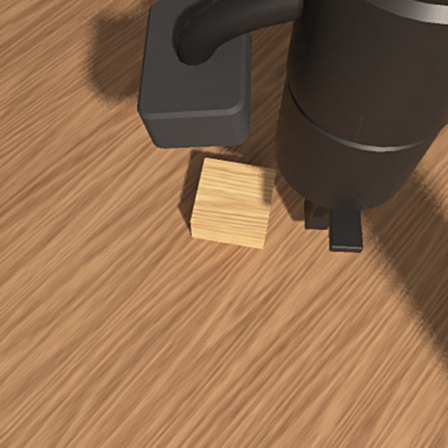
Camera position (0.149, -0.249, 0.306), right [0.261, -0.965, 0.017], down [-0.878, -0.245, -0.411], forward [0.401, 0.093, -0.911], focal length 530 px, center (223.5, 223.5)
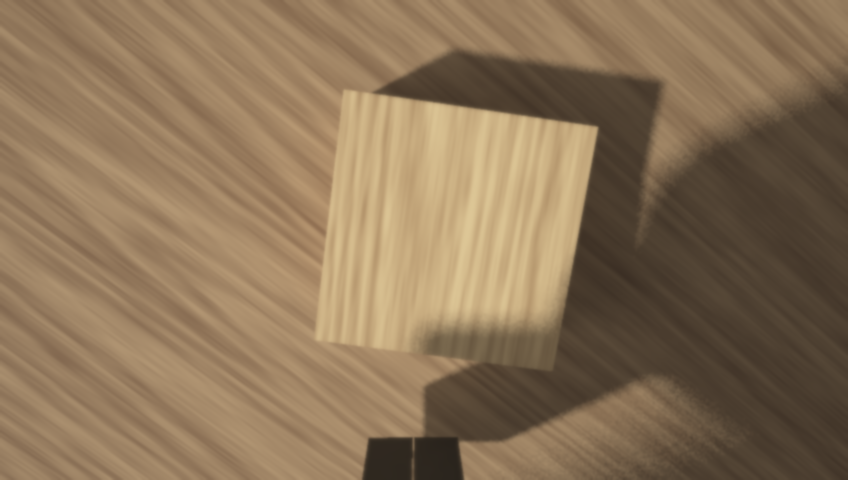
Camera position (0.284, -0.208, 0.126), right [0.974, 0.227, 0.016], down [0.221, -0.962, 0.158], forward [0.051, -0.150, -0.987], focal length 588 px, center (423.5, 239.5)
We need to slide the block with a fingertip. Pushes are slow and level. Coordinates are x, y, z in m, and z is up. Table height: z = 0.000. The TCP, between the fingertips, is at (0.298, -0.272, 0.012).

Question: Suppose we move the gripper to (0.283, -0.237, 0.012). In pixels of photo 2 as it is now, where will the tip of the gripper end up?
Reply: (377, 289)

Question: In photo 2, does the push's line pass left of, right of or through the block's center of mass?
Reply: Left of it

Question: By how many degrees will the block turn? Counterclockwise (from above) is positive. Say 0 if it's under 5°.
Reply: -11

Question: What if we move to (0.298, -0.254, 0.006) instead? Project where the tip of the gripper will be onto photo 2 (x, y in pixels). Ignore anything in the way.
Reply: (432, 372)
